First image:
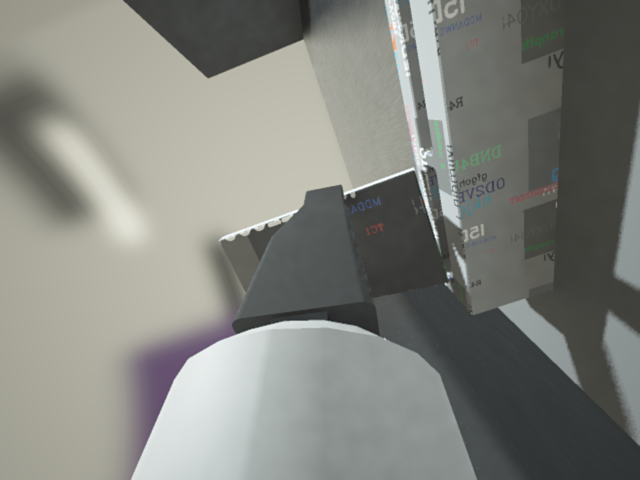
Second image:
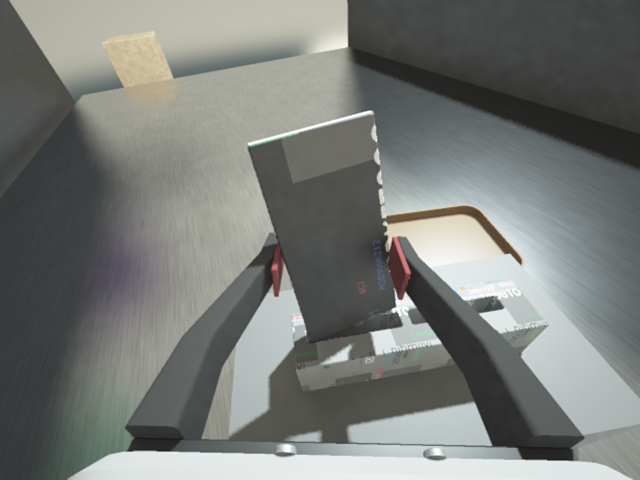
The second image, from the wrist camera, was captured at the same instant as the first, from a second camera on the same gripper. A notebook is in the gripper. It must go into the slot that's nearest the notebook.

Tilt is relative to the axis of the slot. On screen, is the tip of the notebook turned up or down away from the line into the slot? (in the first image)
down
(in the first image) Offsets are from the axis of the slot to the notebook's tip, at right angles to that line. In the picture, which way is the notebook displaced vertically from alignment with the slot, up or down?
Up
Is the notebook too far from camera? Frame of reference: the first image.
Yes
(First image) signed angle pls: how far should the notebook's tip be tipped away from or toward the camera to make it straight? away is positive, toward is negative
+18°
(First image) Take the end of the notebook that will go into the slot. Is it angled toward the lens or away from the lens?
Toward the lens
